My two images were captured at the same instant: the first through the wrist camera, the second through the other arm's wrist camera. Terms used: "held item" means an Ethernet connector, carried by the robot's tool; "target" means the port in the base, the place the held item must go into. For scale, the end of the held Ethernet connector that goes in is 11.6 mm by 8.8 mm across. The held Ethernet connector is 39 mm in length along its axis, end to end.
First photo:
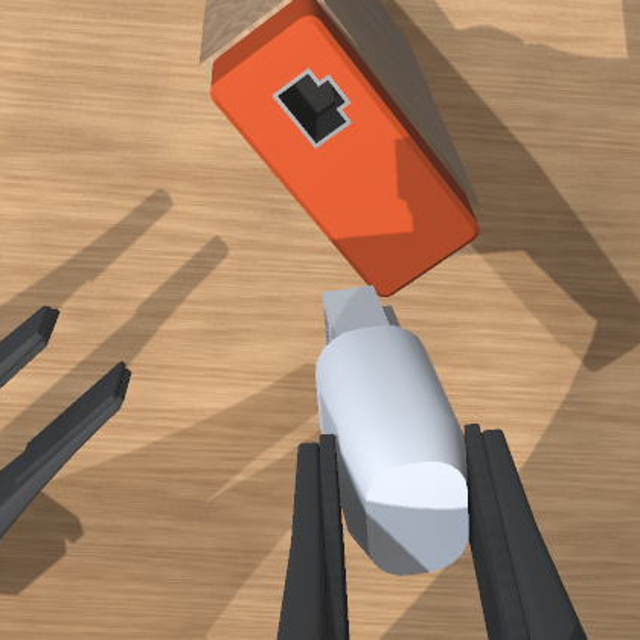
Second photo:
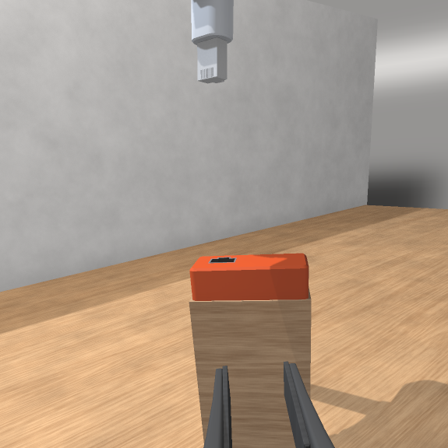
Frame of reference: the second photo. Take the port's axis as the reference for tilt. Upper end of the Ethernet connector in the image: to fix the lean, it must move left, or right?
left

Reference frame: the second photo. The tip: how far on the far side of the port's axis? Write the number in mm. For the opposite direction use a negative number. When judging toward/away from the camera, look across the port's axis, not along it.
-0.2

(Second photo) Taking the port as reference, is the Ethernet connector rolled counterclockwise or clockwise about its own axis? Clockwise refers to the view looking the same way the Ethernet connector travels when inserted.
clockwise

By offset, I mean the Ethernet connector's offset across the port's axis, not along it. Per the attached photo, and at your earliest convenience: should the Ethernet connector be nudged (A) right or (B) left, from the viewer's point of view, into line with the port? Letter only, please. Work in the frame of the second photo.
B

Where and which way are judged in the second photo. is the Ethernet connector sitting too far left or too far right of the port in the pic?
too far right

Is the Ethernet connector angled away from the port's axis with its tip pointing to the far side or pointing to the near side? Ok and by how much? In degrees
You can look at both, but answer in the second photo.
3 degrees to the near side
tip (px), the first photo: [350, 326]
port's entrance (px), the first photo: [312, 108]
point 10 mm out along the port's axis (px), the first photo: [315, 127]
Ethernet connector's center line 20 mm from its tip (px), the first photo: [380, 414]
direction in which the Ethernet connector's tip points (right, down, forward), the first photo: [-0.13, -0.43, 0.90]
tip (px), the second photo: [212, 80]
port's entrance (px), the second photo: [222, 260]
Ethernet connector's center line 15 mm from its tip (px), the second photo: [212, 41]
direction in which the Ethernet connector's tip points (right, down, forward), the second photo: [-0.01, 0.96, 0.29]
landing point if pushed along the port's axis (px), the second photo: [224, 260]
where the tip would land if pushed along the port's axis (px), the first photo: [315, 112]

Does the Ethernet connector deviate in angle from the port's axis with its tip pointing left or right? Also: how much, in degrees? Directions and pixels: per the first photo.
5 degrees left

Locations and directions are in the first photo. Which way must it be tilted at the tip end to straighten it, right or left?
right

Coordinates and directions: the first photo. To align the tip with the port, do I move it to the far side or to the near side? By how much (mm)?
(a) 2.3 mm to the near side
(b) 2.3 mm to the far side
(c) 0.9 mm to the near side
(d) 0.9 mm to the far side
c

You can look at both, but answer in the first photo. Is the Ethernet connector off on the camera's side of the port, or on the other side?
the other side
